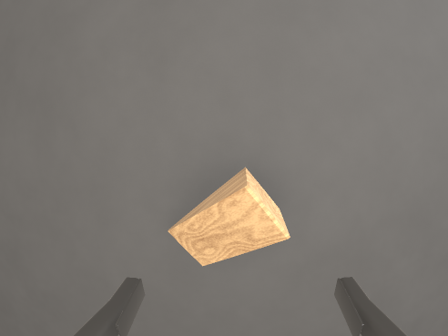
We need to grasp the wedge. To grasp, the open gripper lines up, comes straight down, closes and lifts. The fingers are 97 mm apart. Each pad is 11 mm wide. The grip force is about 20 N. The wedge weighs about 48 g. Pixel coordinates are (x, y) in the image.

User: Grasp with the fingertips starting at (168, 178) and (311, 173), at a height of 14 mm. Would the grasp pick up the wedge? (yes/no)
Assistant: no
